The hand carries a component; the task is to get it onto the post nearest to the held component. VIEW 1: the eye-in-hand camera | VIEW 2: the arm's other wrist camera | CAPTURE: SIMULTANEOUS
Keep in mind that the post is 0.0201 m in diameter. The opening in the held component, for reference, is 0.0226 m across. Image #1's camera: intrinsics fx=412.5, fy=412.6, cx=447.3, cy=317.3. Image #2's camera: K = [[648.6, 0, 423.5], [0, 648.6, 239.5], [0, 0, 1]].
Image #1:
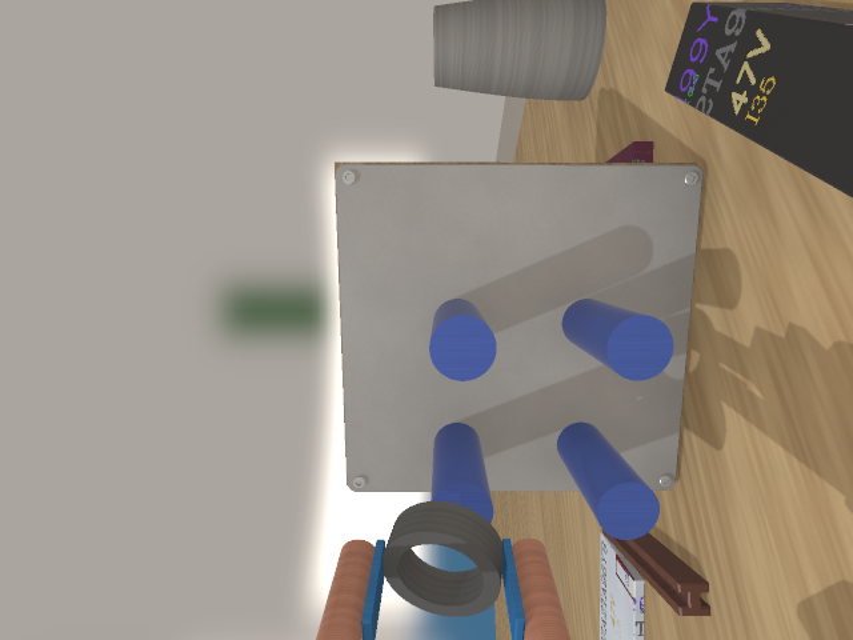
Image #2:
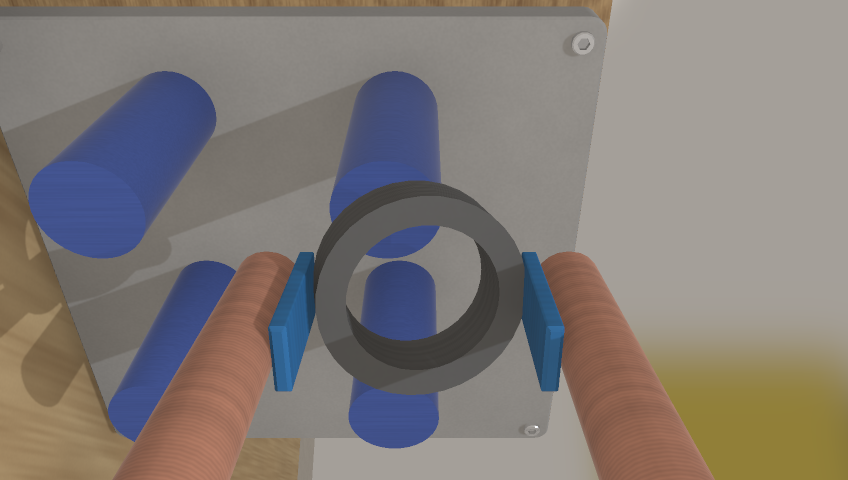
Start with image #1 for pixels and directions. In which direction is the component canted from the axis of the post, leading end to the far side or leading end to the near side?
near side
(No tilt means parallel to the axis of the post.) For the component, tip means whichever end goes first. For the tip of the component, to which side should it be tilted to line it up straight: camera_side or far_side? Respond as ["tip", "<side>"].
["tip", "far_side"]
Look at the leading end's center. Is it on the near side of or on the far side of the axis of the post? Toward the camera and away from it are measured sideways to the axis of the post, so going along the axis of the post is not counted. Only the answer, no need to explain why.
near side
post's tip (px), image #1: [461, 512]
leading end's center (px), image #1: [446, 542]
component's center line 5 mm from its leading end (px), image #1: [443, 559]
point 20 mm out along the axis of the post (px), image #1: [465, 558]
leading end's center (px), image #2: [412, 275]
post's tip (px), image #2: [386, 212]
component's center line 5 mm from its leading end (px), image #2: [418, 287]
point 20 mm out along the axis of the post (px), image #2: [379, 278]
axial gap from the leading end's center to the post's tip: 16.6 mm
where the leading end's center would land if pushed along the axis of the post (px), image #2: [413, 221]
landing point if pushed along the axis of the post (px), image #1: [446, 506]
